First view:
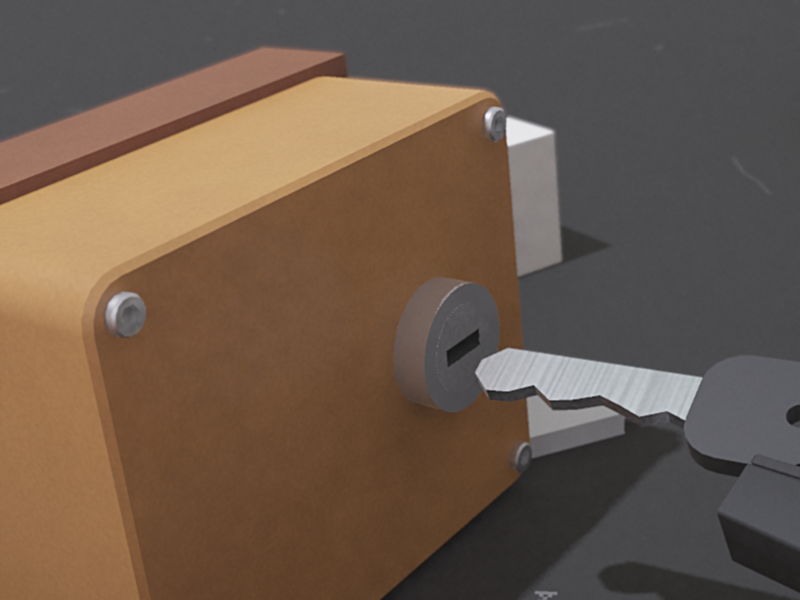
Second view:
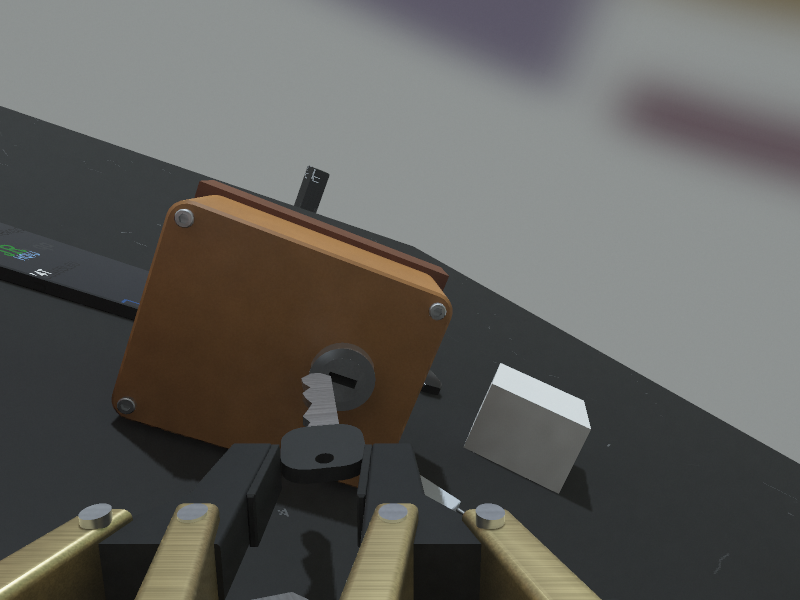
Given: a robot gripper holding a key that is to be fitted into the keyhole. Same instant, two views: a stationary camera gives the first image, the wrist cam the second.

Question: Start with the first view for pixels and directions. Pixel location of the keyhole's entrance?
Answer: (463, 347)
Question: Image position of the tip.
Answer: (480, 371)
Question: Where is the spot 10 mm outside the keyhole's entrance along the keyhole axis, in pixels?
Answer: (517, 359)
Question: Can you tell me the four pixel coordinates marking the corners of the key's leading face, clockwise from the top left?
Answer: (482, 359), (485, 370), (479, 382), (475, 372)
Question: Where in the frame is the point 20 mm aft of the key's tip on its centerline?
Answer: (606, 392)
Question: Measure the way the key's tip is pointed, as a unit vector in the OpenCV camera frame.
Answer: [-0.85, -0.12, 0.51]
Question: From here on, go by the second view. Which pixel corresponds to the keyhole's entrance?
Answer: (342, 380)
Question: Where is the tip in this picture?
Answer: (315, 376)
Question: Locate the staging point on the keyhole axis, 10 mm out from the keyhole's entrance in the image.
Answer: (341, 392)
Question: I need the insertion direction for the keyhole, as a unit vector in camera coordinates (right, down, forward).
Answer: [-0.09, -0.24, 0.97]
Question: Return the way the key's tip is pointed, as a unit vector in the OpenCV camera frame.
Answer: [-0.19, -0.27, 0.94]
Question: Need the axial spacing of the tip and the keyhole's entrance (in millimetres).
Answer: 9.3
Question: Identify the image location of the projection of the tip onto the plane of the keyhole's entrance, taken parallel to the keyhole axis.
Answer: (317, 365)
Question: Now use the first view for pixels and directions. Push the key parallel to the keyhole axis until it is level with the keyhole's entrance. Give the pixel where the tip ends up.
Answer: (429, 359)
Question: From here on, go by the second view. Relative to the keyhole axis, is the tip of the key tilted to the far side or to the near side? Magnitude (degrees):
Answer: 1° to the near side
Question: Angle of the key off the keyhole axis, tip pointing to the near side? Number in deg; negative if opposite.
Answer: 1
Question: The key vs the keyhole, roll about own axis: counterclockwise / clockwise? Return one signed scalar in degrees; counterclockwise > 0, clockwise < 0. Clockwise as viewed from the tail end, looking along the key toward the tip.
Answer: 22
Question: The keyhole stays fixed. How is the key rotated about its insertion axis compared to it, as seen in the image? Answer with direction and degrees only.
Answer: counterclockwise 22 degrees
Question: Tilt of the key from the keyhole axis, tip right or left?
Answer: Left
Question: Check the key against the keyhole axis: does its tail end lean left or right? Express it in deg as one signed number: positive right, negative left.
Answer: 6
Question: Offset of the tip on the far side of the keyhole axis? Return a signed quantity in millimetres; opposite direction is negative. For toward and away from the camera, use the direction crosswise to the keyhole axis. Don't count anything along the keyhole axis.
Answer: -4.0
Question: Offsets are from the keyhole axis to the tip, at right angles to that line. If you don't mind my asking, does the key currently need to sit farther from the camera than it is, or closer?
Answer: farther
